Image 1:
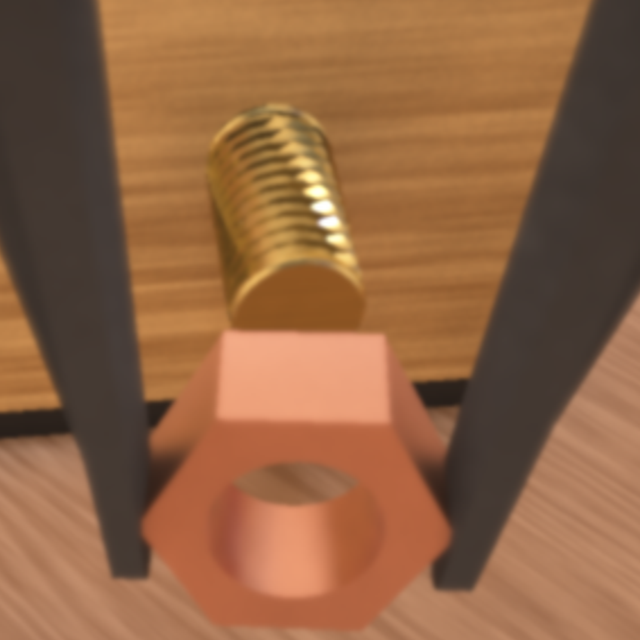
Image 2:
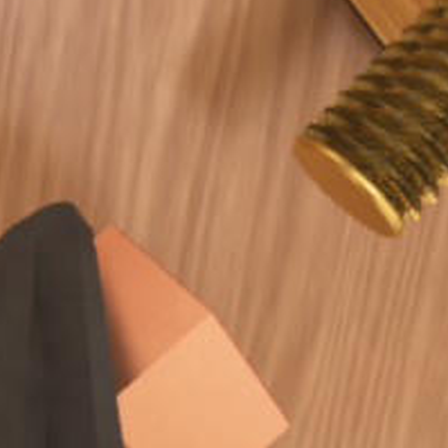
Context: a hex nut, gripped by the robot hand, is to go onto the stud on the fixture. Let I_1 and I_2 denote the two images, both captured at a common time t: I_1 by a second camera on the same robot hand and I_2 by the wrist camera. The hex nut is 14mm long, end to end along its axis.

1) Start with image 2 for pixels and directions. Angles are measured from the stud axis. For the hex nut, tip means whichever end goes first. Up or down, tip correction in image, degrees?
Up 2.9°
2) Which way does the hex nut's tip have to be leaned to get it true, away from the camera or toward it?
Toward
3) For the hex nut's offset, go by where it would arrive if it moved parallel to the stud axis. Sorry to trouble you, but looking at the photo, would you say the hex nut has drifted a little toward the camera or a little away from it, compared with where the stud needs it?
toward
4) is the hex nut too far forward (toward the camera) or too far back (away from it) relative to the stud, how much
too far forward, 5.0 mm
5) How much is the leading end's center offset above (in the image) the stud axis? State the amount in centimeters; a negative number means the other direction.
0.10
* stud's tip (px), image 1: (298, 317)
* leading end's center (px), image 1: (295, 442)
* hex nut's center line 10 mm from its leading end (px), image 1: (294, 507)
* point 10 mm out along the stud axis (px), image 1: (310, 379)
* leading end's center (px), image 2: (188, 328)
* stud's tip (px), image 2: (341, 190)
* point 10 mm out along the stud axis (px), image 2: (276, 254)
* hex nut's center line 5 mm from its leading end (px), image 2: (152, 359)
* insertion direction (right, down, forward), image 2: [0.71, -0.70, -0.02]
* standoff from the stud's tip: 2.26 cm
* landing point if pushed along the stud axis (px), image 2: (341, 177)
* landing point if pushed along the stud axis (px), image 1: (269, 292)
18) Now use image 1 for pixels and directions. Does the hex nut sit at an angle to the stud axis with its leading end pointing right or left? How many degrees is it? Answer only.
right, 6.6°
